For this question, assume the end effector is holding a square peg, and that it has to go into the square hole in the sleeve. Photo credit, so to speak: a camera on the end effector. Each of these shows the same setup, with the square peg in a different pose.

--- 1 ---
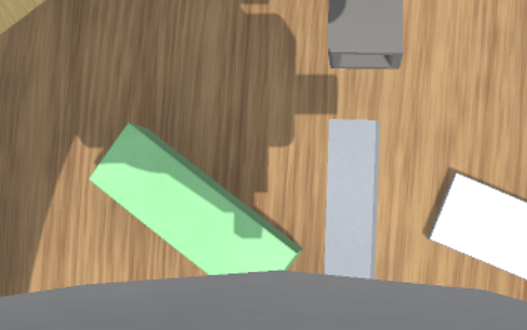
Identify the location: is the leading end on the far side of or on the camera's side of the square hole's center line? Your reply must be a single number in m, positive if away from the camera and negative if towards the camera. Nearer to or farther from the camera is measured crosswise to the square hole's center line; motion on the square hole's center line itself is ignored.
+0.004

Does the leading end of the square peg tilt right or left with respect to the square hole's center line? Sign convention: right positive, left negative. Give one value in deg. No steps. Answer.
+1.5

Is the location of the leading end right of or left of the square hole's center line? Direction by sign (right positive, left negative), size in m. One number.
-0.002
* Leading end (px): [355, 121]

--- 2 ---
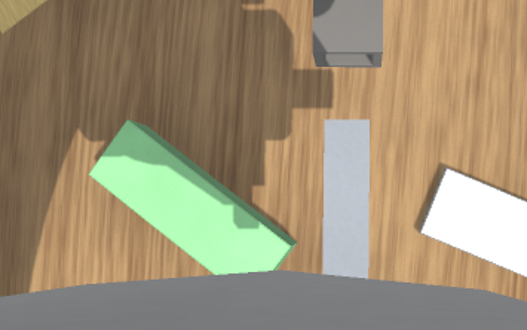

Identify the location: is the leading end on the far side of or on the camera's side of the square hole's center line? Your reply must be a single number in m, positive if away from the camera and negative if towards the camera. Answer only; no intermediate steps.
0.000

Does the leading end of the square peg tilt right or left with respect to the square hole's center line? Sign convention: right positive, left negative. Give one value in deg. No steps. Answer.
0.0

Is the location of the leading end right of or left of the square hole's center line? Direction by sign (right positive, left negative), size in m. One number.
0.000
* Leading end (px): [347, 122]

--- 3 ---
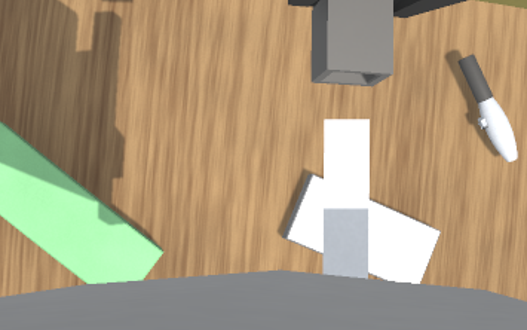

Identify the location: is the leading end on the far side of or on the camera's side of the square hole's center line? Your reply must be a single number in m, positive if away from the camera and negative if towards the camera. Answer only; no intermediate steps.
-0.003

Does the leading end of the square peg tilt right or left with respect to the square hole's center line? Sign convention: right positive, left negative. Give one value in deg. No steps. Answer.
0.0

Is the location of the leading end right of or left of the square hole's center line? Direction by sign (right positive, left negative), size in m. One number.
-0.001
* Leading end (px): [347, 122]

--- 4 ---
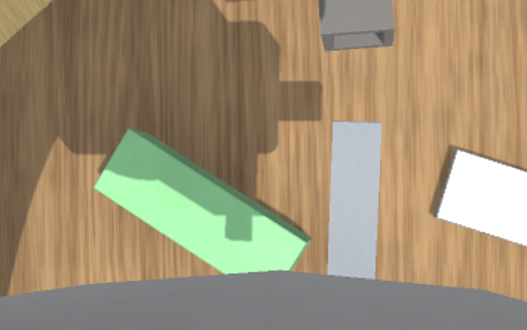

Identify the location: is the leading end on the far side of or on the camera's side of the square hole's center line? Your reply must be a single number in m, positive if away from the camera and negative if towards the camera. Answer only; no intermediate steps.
-0.003

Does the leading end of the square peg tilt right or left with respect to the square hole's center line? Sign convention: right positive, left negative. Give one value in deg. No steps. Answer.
+6.9

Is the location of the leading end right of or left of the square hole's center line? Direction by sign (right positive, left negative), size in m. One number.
-0.001
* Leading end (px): [357, 121]

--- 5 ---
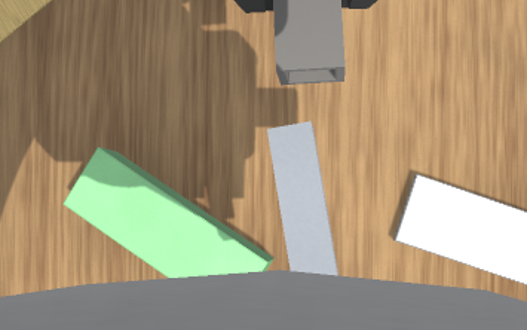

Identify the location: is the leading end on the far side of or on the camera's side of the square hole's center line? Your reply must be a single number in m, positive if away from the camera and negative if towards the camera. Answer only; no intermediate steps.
-0.001

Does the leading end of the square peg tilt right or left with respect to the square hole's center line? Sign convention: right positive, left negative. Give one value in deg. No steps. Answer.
-6.4

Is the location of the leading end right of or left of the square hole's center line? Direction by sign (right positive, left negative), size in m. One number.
-0.004
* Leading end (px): [290, 129]

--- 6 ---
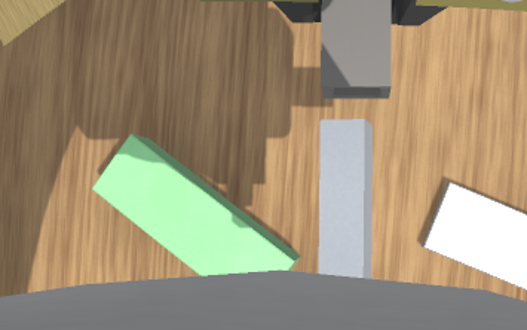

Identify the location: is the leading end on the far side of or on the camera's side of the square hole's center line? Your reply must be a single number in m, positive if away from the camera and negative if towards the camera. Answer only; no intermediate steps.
0.000

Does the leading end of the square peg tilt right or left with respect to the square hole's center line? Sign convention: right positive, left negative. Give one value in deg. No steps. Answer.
0.0

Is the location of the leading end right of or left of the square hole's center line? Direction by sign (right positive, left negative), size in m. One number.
-0.002
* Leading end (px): [347, 122]

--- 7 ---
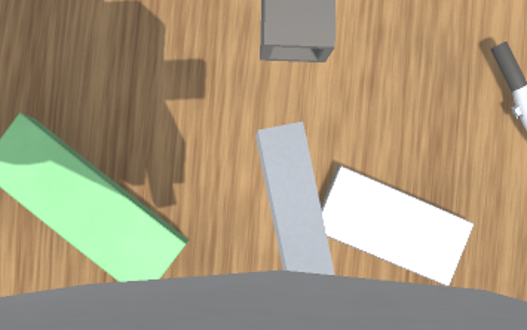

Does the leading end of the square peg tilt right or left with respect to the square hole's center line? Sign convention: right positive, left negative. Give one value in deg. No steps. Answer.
-12.5

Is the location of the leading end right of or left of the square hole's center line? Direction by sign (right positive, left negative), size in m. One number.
-0.003
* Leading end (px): [278, 128]

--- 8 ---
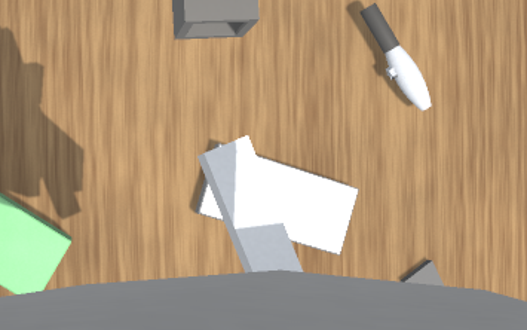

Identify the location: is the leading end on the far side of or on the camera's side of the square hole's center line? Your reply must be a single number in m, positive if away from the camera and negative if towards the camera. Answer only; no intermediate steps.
+0.002

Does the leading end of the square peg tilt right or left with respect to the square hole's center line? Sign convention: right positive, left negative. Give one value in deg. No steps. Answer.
-17.0

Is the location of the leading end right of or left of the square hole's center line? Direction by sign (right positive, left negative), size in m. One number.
0.000
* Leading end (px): [222, 145]
